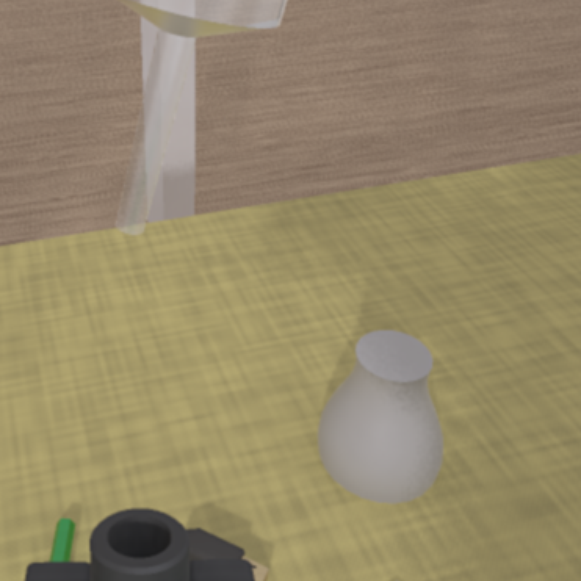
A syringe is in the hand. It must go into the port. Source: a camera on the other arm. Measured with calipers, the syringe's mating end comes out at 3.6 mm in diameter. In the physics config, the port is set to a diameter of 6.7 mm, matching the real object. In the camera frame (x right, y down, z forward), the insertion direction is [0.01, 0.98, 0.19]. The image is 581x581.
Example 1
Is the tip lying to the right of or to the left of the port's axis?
left
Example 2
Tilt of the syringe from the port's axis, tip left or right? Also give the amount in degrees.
left, 13°
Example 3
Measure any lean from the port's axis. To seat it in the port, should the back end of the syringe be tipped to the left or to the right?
left
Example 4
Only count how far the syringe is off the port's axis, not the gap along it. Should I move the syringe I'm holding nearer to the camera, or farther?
I should move it nearer.
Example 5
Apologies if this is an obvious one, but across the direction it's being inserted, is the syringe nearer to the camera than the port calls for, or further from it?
further
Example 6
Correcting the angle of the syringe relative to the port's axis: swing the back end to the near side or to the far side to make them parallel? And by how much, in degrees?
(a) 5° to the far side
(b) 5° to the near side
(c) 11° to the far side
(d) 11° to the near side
c
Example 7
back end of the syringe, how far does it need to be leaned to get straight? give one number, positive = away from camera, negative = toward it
+11°
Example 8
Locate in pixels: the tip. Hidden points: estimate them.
(129, 227)
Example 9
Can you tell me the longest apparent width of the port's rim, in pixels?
65 px
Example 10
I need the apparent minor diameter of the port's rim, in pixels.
42 px
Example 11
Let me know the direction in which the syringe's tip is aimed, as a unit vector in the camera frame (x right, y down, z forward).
[-0.22, 0.91, 0.36]
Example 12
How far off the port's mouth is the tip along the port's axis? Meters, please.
0.031 m
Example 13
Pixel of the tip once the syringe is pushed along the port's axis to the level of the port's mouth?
(132, 506)
